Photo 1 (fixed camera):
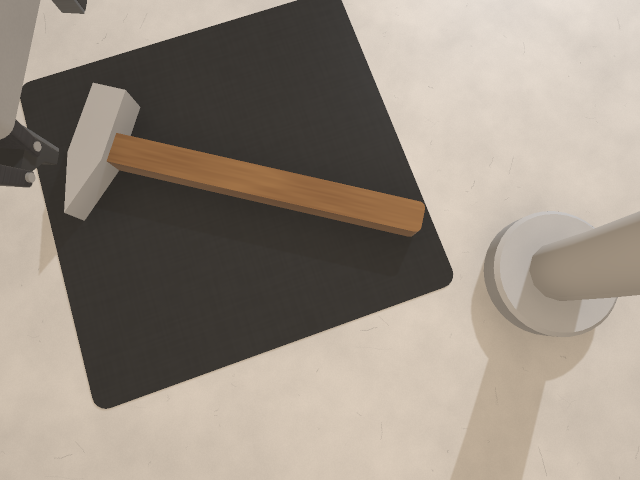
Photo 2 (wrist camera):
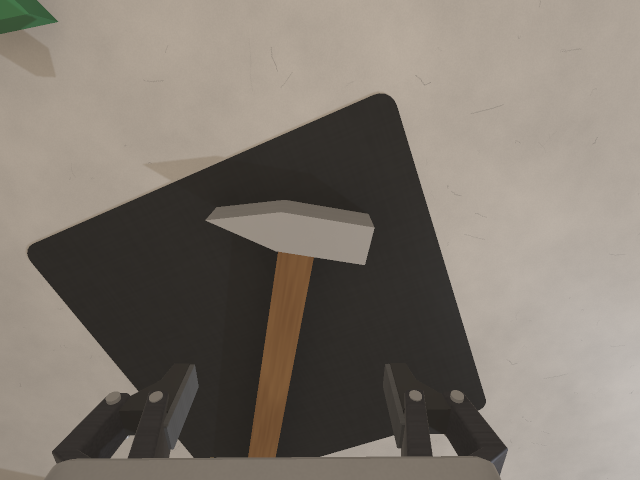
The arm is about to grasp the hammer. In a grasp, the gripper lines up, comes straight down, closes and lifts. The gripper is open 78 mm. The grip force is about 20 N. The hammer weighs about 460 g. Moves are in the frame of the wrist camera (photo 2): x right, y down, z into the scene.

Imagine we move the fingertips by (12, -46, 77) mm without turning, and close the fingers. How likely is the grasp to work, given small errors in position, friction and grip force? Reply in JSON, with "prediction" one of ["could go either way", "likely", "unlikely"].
{"prediction": "could go either way"}

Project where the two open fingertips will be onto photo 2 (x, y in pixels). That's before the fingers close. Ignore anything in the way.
(259, 256) and (380, 256)

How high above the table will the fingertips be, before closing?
19 mm
